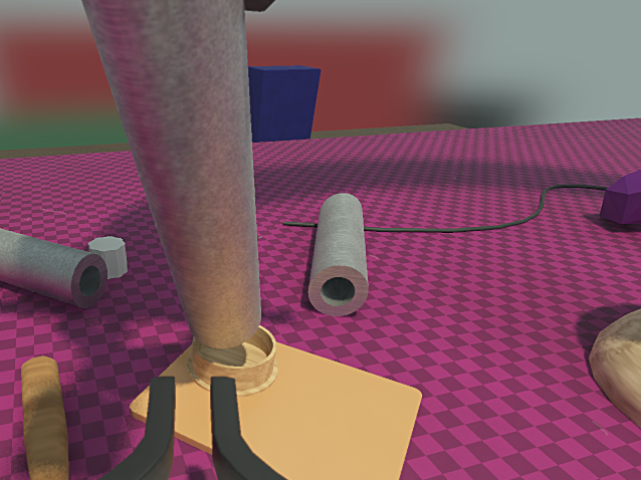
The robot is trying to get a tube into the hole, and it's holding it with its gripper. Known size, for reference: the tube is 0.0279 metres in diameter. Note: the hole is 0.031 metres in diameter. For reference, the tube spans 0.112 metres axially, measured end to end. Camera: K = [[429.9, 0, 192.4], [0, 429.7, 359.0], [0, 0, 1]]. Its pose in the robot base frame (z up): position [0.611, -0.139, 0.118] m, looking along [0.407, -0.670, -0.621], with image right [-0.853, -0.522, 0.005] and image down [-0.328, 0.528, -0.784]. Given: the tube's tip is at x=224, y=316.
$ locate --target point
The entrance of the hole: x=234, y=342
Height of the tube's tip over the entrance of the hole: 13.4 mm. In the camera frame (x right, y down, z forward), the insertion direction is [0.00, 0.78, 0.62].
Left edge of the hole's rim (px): x=195, y=339
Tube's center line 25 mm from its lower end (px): x=215, y=273
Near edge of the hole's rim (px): x=233, y=366
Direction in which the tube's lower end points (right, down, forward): [0.17, 0.47, 0.86]
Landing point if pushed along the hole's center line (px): x=222, y=345
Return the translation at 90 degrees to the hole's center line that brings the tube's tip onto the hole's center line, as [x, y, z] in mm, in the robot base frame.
[-3.0, -4.4, 0.0]
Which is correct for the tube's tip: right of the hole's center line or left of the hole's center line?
Left
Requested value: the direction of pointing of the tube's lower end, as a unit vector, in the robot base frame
[0.05, -0.42, -0.91]
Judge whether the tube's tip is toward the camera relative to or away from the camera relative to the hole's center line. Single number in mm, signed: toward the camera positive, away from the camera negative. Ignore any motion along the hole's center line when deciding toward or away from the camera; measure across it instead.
3
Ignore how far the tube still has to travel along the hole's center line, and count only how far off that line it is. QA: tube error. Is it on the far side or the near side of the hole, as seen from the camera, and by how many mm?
Near side, 3 mm
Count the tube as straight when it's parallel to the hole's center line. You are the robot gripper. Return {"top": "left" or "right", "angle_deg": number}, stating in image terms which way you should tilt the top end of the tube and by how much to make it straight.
{"top": "right", "angle_deg": 8}
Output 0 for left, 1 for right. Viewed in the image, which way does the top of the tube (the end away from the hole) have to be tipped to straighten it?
1
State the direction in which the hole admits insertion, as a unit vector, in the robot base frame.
[0.00, 0.00, -1.00]
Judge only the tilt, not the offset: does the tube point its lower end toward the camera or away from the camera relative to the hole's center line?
Away
